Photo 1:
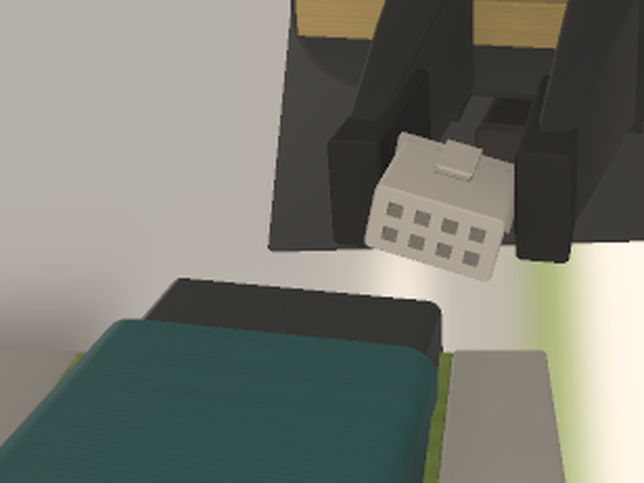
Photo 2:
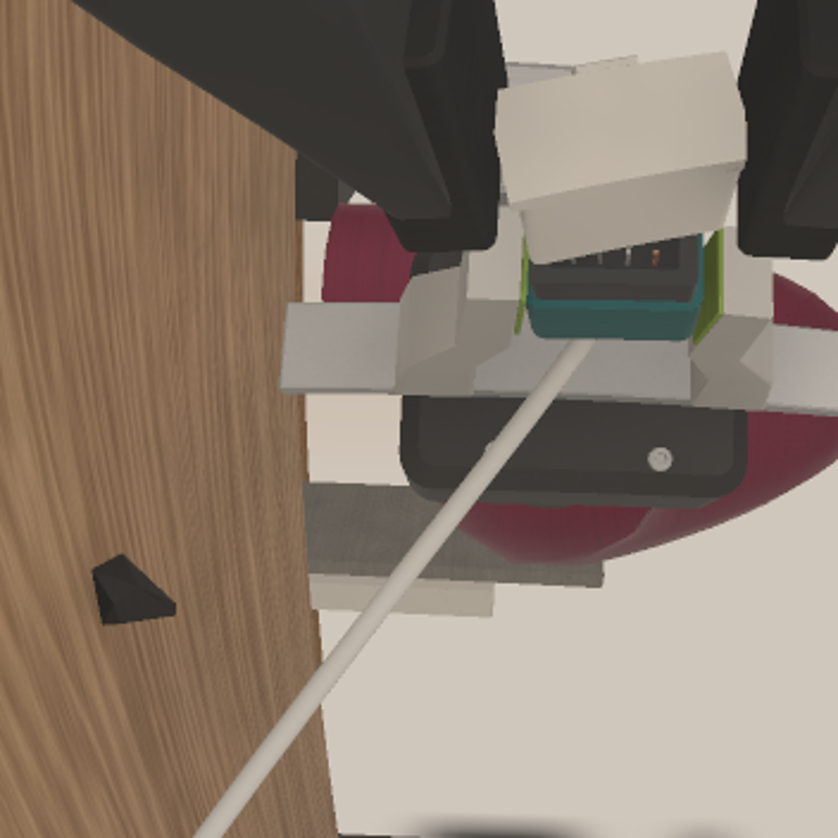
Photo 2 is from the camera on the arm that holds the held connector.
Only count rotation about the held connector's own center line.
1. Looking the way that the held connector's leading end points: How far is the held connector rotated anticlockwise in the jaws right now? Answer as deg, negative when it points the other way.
14
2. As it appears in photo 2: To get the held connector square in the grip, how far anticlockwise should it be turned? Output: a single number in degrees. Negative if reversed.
-14
